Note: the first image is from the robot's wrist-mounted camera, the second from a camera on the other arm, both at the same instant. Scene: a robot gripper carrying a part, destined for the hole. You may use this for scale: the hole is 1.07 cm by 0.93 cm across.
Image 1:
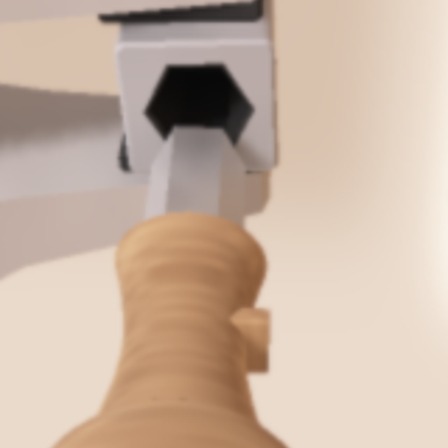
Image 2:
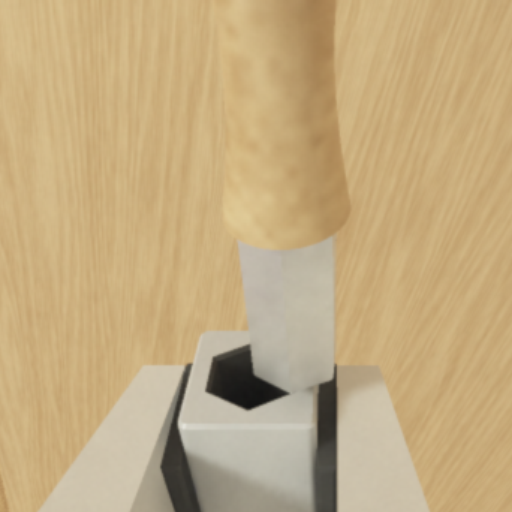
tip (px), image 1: (199, 163)
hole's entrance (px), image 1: (199, 111)
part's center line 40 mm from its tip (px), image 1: (179, 408)
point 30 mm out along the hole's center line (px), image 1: (185, 274)
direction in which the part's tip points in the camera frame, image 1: [-0.02, -0.71, 0.70]
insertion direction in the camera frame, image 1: [-0.02, -0.71, 0.70]
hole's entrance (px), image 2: (253, 373)
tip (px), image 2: (296, 363)
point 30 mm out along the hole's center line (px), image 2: (219, 105)
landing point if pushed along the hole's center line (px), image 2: (297, 375)
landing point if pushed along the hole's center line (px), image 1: (199, 154)

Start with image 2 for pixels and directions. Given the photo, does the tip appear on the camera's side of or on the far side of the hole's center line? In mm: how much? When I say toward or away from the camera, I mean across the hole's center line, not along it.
camera's side, 1.0 mm

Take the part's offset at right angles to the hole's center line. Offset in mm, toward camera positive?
1.0 mm

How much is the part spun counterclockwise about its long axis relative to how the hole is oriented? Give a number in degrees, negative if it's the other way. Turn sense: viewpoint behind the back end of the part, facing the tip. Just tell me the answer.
-4

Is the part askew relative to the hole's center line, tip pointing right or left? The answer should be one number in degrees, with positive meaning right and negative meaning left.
0

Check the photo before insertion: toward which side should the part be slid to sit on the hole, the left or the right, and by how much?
The left, 5.0 mm

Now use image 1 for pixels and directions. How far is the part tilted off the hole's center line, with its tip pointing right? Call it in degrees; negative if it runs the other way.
0

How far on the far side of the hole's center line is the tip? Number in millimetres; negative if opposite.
5.0

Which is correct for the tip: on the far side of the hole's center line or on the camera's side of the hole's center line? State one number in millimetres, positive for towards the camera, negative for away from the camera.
-5.0
